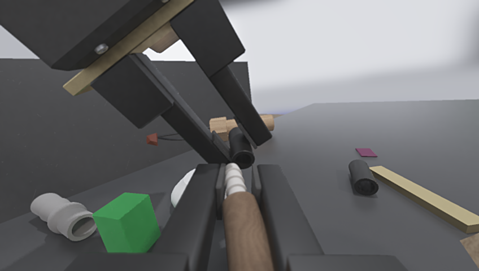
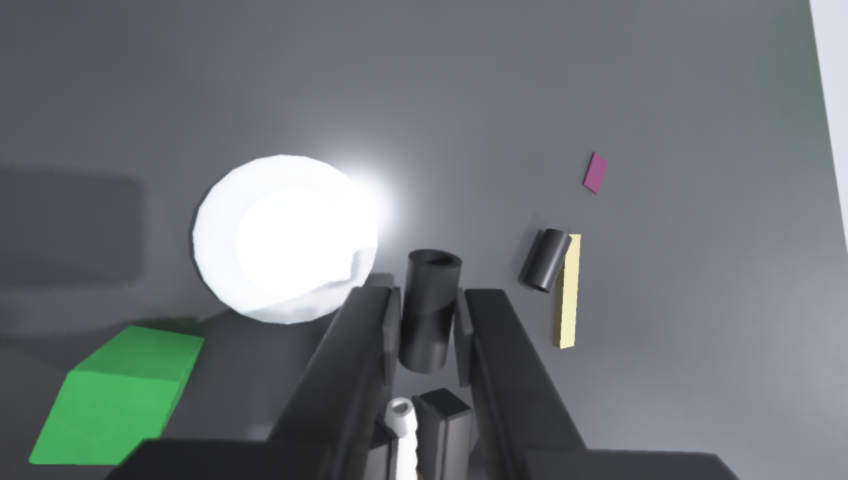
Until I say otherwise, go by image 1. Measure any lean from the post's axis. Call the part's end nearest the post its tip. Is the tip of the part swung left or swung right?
It's swung left.

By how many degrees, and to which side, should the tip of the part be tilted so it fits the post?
5° to the right

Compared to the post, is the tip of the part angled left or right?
Left.

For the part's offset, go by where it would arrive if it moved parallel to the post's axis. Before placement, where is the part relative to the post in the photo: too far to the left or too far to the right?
It's too far to the right.

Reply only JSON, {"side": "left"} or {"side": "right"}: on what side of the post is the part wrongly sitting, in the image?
{"side": "right"}

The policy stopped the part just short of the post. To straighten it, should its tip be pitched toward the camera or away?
Its tip should be pitched toward the camera.

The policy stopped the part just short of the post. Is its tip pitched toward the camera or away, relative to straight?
Its tip is pitched away from the camera.

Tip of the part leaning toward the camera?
No

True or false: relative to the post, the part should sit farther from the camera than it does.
False

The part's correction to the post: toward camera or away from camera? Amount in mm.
Toward camera, 5 mm.
